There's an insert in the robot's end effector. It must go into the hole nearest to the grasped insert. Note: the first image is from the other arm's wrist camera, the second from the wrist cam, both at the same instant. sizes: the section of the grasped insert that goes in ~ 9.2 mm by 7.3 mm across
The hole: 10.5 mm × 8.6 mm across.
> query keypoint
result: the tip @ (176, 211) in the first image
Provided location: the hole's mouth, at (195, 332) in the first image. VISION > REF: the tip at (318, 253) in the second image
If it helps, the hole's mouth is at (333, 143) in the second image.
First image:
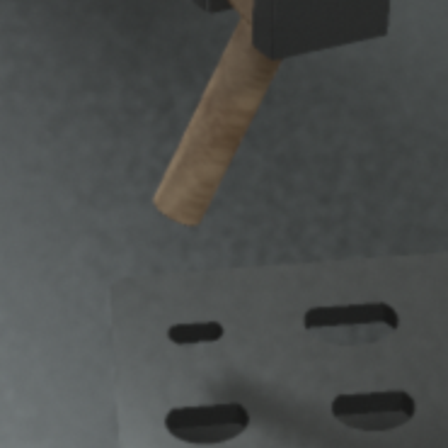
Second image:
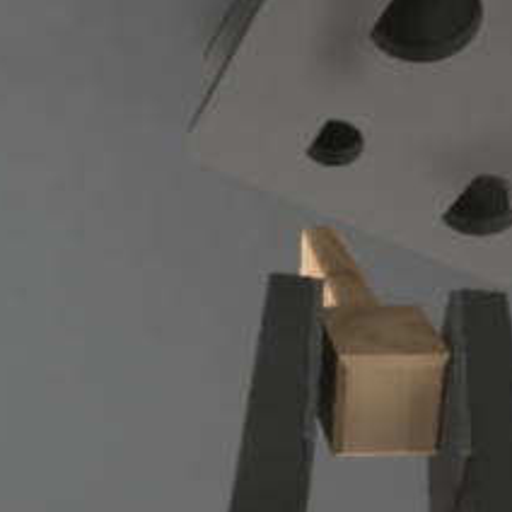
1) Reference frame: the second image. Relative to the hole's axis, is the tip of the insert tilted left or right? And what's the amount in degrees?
left, 11°
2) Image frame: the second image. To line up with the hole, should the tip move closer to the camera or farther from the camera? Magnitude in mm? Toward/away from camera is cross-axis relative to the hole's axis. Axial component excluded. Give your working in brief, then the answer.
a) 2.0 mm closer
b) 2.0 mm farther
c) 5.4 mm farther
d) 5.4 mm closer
The second image: tip at (318, 253), hole at (333, 143)
The first image: tip at (176, 211), hole at (195, 332)
Let g be the gap along the axis, d the offset away from the second image's camera, and s the offset to the right in the second image
s ≈ -1.0 mm
In the second image it looks 17.3 mm out along the axis: 0.64 g + 0.77 d = 17.3
In the first image it looks 21.2 mm out along the axis: 0.86 g - 0.23 d - 0.46 s = 21.2
Solving: g = 24.6 mm, d = 2.0 mm
Final answer: a
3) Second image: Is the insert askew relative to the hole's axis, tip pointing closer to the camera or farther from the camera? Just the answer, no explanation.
farther
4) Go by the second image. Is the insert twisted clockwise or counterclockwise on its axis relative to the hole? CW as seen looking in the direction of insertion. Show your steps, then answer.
Across its tip, its midline runs from (295, 253) to (341, 252)
Matched to the hole, that would run from (297, 244) to (338, 261)
So it's rolled about 23° counterclockwise
Final answer: counterclockwise
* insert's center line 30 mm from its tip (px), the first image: (251, 58)
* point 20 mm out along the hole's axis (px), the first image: (190, 234)
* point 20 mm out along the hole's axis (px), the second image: (327, 224)
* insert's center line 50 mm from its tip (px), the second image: (387, 399)
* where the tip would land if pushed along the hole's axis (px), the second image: (326, 151)
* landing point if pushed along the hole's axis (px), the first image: (183, 332)
